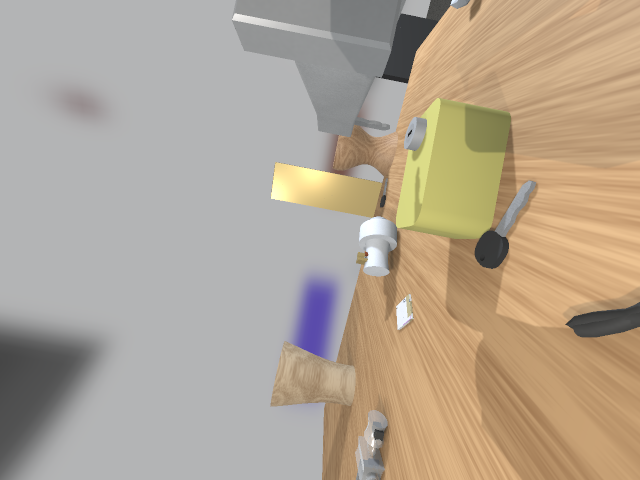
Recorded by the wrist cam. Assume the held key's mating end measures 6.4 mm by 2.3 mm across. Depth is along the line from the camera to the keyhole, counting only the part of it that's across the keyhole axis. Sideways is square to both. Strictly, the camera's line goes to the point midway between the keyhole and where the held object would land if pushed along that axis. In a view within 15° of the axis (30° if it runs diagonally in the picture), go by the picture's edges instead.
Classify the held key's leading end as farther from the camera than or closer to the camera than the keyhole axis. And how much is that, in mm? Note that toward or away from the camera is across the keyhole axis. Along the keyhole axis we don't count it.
Can't tell exactly from this view: somewhere between 9 mm closer and 2 mm farther. I'd look again from closer, or from another side.

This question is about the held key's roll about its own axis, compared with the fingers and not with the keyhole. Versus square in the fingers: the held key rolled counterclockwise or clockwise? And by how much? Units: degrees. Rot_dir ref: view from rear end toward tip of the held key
Hard to tell from this view: probably between 19° clockwise and 25° counterclockwise. I'd look again from closer, or from another side.

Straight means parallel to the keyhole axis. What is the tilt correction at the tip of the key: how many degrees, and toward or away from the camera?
12° toward the camera

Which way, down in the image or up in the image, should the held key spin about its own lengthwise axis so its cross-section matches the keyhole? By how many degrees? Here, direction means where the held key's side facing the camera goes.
Hard to tell from this view: somewhere between 28° up and 16° down. A closer look or another angle would help.
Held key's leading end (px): (389, 127)
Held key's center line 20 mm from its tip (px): (361, 121)
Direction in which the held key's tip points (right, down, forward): [0.97, 0.09, 0.21]
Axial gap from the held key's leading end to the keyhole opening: 15 mm
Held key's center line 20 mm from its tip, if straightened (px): (360, 121)
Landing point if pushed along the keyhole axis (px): (411, 132)
